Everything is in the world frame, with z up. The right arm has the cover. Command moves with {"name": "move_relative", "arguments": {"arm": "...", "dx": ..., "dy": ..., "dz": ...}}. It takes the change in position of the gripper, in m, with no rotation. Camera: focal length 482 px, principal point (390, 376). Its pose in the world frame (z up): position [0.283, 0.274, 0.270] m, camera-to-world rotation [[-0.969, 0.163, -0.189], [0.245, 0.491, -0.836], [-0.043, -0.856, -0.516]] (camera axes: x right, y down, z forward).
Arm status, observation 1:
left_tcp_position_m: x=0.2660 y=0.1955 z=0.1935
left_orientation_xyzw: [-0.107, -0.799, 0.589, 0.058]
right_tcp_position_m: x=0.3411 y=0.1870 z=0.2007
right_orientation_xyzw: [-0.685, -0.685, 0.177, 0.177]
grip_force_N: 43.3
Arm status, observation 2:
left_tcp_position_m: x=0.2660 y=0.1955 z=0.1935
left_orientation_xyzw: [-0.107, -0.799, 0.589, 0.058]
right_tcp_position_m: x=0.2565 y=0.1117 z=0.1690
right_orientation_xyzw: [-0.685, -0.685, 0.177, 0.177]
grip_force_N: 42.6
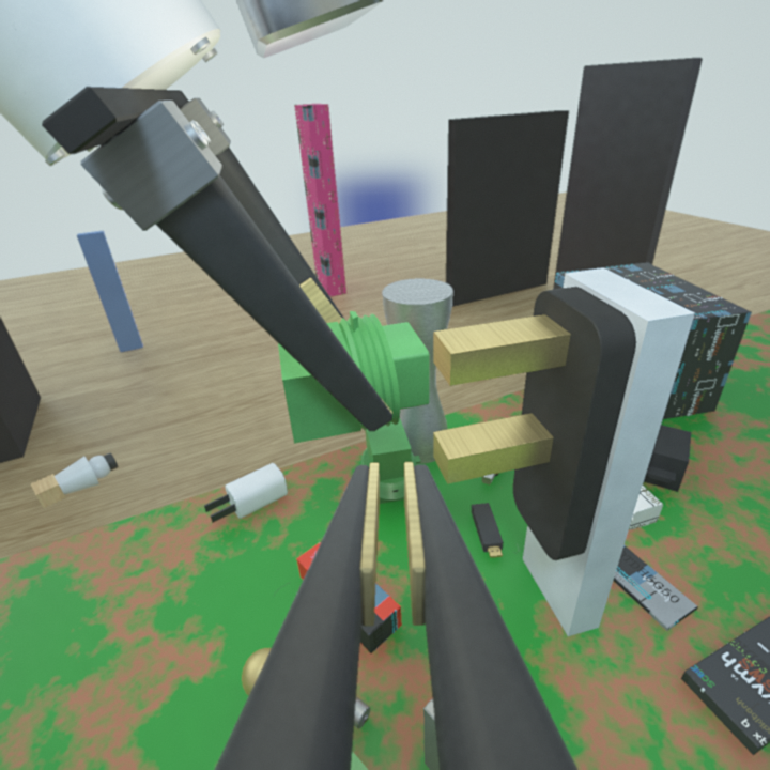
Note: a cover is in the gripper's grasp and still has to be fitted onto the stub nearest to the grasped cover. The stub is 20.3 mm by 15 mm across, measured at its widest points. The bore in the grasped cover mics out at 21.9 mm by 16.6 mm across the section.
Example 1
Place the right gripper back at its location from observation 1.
{"name": "move_relative", "arguments": {"arm": "right", "dx": 0.0846, "dy": 0.0753, "dz": 0.0317}}
